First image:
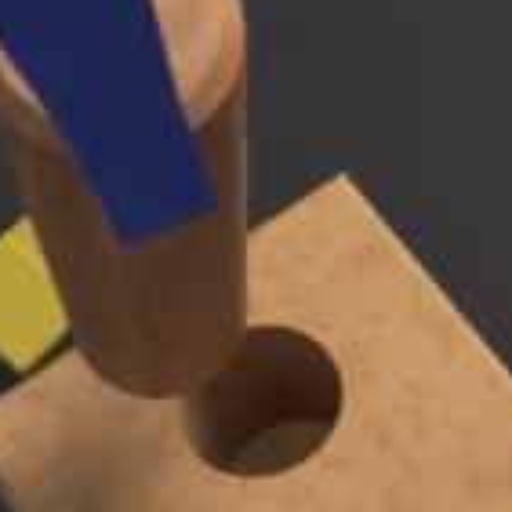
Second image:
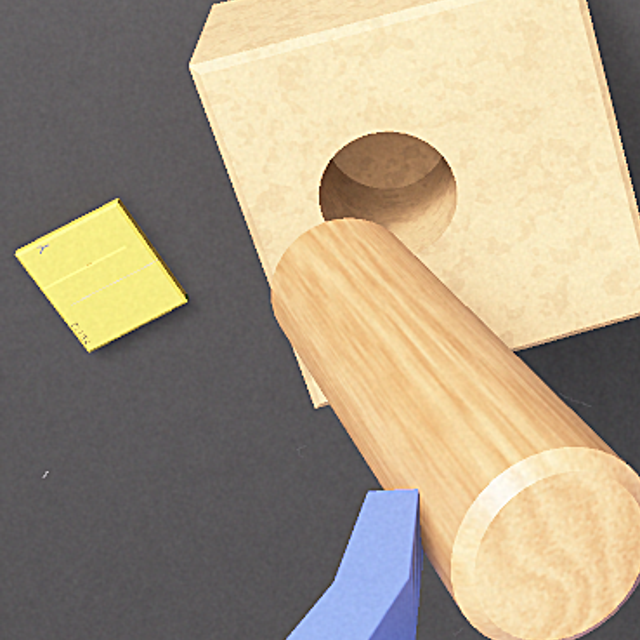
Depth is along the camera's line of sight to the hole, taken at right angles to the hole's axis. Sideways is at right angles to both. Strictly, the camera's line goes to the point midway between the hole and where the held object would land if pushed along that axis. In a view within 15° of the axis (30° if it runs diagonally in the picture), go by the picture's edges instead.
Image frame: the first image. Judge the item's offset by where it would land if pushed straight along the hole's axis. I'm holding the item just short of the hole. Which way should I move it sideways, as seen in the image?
Right.

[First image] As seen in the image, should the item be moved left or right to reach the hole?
Right

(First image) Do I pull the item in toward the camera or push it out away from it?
Pull it in toward the camera, 9.0 mm.

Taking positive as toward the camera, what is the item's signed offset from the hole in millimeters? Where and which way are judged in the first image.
-9.0 mm

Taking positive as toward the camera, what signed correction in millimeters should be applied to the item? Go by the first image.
+9.0 mm

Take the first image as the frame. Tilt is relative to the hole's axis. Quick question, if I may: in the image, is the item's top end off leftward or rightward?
It is off 4.5° rightward.

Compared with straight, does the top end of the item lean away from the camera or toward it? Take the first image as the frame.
toward

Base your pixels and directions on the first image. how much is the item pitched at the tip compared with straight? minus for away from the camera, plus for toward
-15.1°

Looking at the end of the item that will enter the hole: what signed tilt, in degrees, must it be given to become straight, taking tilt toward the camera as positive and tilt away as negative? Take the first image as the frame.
15.1°
